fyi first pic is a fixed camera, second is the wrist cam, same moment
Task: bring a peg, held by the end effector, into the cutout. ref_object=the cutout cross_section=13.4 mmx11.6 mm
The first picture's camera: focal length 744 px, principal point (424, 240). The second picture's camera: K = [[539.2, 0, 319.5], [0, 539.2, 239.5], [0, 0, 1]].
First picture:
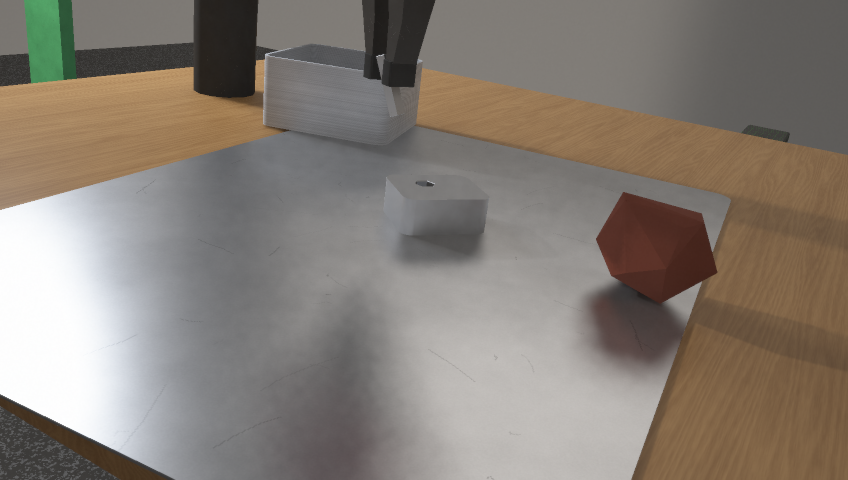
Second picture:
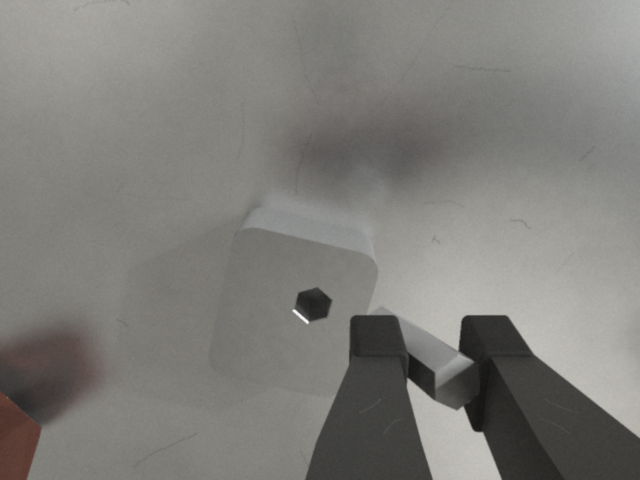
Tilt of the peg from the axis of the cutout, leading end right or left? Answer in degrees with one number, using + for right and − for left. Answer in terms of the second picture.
-17
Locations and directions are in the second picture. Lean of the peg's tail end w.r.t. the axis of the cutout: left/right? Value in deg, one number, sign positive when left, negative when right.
-17
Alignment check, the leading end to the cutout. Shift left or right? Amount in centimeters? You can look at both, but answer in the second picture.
left, 1.99 cm
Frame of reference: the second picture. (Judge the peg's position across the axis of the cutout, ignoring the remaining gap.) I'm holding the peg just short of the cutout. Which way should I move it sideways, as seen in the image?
Left.
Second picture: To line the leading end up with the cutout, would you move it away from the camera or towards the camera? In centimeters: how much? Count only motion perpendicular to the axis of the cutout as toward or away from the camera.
away, 1.32 cm
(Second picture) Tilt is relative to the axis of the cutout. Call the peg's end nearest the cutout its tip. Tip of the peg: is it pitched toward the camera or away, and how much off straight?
Away, 11°
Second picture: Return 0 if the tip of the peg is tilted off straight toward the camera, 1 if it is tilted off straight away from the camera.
1
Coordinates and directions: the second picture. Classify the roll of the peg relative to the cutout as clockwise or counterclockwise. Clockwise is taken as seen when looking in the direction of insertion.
counterclockwise
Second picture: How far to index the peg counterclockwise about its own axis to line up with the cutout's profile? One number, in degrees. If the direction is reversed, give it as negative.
-14
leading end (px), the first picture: (397, 115)
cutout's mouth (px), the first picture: (425, 183)
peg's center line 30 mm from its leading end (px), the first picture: (387, 68)
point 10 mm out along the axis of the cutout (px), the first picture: (426, 168)
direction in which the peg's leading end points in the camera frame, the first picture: [0.21, 0.95, 0.23]
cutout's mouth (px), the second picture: (312, 305)
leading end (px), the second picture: (381, 326)
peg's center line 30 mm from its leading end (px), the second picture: (436, 367)
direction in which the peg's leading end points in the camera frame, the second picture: [-0.27, -0.13, 0.95]
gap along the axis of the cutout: 4.12 cm
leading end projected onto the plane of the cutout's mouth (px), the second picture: (370, 267)
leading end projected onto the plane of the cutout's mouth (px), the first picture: (391, 176)
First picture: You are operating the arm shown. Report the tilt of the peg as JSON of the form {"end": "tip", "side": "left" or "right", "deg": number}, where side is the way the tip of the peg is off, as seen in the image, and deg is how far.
{"end": "tip", "side": "right", "deg": 19}
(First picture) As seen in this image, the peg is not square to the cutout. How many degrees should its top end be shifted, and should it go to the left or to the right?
19 degrees, to the right
